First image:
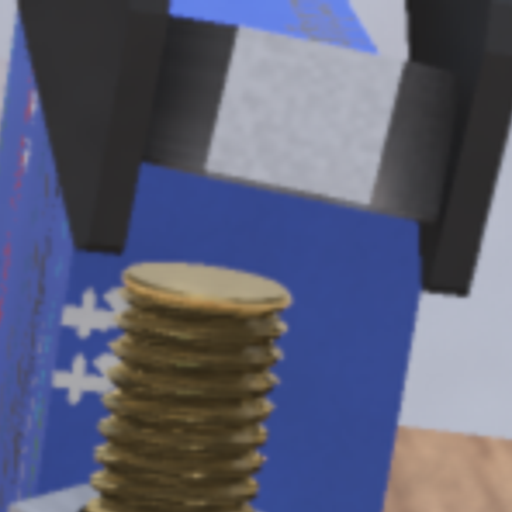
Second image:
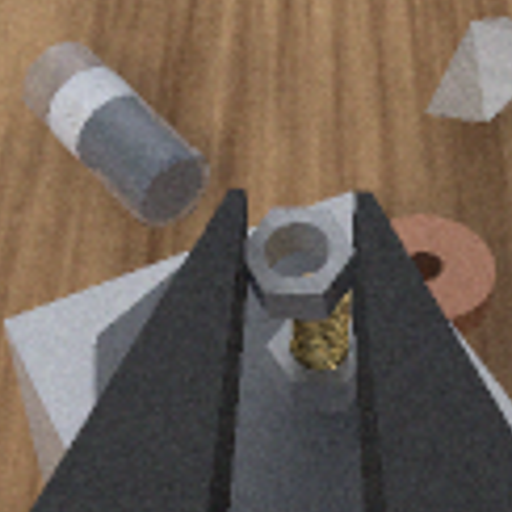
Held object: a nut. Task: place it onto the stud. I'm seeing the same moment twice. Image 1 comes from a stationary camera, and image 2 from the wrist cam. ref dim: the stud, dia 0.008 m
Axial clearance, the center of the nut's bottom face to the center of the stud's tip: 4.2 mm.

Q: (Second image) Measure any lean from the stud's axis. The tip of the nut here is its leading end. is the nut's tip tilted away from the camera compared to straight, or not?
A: yes
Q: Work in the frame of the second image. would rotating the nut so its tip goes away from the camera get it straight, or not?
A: no
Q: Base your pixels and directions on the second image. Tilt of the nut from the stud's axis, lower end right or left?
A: Right
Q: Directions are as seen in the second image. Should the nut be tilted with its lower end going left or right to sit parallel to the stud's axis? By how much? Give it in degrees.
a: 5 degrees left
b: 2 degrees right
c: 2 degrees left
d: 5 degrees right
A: a
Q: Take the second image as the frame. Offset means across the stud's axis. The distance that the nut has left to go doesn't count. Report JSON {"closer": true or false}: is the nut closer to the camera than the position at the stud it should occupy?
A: {"closer": true}
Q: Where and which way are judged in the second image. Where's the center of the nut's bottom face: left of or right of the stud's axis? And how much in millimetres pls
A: Left, 3 mm
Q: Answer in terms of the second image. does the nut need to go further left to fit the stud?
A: no
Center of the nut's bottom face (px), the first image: (279, 191)
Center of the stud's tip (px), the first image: (207, 280)
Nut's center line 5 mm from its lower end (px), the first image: (305, 83)
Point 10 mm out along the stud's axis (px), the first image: (241, 63)
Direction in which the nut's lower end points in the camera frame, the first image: [-0.20, 0.96, 0.17]
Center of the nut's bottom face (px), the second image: (301, 278)
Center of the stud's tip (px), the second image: (321, 291)
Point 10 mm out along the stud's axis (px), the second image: (323, 240)
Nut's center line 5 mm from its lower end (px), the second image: (298, 257)
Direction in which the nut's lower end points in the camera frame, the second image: [0.07, 0.56, 0.82]
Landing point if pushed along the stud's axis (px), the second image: (301, 299)
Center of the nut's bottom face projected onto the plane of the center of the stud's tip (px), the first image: (264, 281)
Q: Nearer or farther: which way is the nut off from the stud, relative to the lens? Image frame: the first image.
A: Farther
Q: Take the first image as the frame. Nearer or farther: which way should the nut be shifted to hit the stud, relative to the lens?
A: Nearer
